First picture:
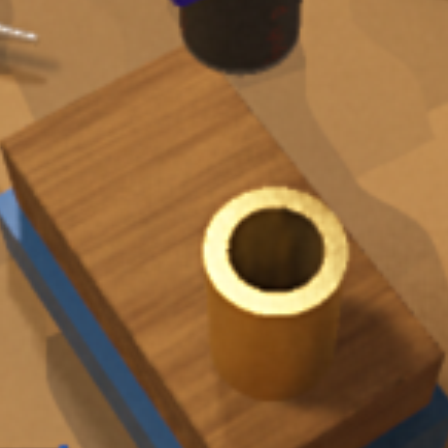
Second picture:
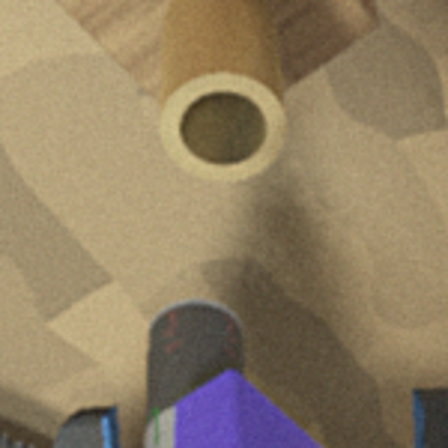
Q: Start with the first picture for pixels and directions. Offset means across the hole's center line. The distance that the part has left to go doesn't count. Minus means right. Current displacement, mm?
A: 4 mm

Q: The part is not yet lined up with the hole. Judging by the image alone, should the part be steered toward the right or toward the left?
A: Toward the right

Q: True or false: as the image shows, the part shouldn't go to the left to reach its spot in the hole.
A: True
